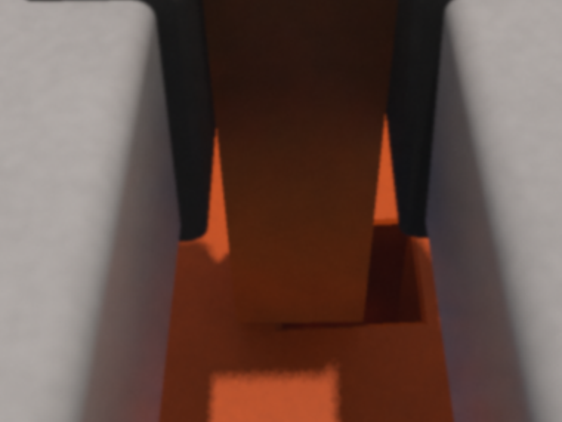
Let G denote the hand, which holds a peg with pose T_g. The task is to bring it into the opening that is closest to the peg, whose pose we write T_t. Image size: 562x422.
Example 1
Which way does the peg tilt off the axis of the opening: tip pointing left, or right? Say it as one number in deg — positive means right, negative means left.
-0.7
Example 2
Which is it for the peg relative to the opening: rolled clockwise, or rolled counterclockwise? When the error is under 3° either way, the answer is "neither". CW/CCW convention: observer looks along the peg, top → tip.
neither
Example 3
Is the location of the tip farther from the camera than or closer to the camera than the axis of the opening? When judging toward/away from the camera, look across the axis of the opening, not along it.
Closer
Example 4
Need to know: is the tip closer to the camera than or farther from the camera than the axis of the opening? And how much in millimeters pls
0.9 mm closer
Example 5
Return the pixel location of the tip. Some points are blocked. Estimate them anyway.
(299,279)
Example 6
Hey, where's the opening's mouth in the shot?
(346,272)
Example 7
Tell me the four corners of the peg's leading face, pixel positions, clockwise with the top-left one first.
(239,238), (358,237), (362,321), (236,323)
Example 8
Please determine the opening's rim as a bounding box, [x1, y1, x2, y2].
[275, 221, 422, 326]
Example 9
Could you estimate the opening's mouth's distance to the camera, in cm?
10.1 cm
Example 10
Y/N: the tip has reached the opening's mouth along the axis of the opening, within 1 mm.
Yes
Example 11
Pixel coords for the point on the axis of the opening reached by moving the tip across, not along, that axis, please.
(346,270)
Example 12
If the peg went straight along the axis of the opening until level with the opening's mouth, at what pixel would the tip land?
(299,280)
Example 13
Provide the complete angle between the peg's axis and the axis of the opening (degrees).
0.8
